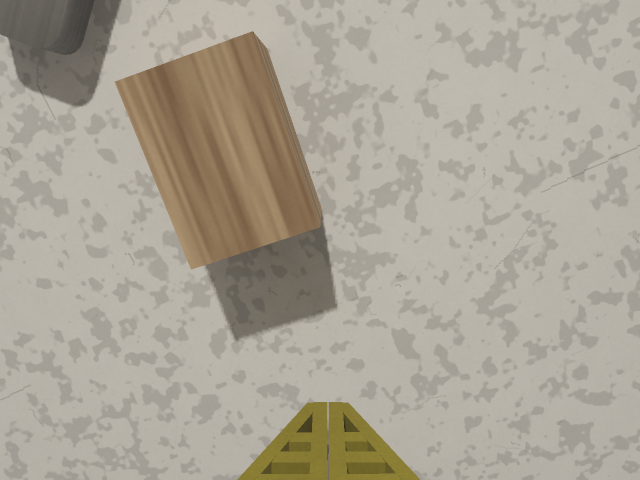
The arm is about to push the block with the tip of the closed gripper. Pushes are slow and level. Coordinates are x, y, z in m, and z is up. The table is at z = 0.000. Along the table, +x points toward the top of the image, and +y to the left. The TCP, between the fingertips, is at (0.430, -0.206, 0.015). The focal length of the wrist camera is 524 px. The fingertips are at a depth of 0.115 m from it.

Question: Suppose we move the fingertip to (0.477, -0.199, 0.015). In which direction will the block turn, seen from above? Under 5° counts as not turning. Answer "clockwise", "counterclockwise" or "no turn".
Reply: counterclockwise
